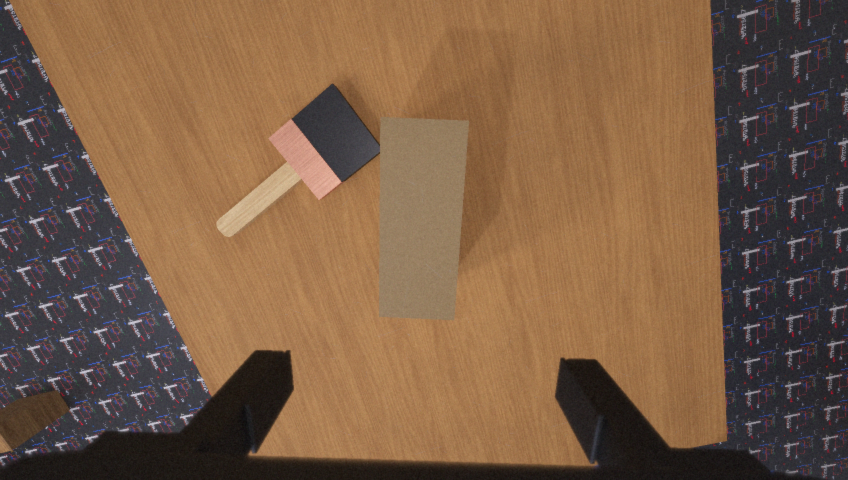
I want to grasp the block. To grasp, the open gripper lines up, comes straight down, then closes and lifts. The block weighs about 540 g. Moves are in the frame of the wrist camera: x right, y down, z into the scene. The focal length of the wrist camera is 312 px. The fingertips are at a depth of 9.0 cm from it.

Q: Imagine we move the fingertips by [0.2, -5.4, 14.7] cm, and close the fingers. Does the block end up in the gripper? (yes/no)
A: yes

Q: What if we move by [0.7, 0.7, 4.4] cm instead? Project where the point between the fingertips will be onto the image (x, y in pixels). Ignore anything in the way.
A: [440, 346]

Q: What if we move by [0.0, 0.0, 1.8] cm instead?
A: [424, 351]

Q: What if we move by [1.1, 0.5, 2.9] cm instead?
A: [451, 354]

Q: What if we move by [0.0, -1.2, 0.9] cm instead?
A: [424, 322]
